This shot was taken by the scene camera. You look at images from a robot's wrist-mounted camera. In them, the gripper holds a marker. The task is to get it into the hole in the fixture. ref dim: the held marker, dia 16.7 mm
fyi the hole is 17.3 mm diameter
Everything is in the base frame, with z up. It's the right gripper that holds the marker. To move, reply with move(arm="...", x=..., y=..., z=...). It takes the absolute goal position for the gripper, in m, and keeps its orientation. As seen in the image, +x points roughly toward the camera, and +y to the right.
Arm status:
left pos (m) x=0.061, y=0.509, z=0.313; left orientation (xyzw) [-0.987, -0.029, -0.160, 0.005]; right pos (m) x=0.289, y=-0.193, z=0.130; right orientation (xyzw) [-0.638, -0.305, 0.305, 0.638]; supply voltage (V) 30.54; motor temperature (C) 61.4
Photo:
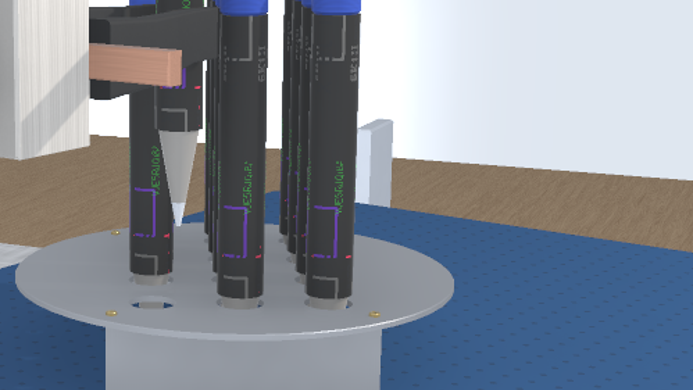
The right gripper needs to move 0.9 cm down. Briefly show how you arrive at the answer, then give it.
Now at x=0.289, y=-0.193, z=0.130
Move by x=0.000, y=0.000, z=-0.009
x: 0.289 + 0.000 = 0.289
y: -0.193 + 0.000 = -0.193
z: 0.130 - 0.009 = 0.121
So: move(arm="right", x=0.289, y=-0.193, z=0.121)
